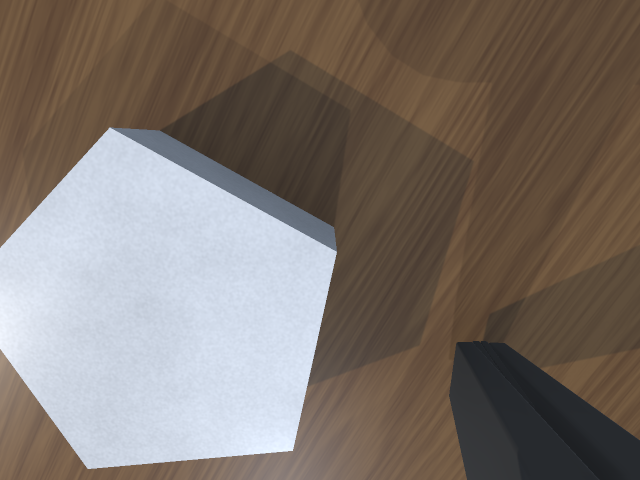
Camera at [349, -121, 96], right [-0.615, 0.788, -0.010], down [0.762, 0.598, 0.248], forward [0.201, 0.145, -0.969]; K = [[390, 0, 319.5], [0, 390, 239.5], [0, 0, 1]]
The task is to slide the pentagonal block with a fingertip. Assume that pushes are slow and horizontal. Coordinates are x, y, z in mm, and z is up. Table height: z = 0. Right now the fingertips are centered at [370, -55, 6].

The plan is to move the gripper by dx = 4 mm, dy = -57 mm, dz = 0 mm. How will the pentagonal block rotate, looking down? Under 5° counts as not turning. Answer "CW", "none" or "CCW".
CCW

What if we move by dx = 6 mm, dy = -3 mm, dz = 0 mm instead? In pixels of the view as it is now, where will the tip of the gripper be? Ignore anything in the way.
[449, 378]

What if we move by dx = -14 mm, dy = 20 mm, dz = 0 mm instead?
[568, 372]
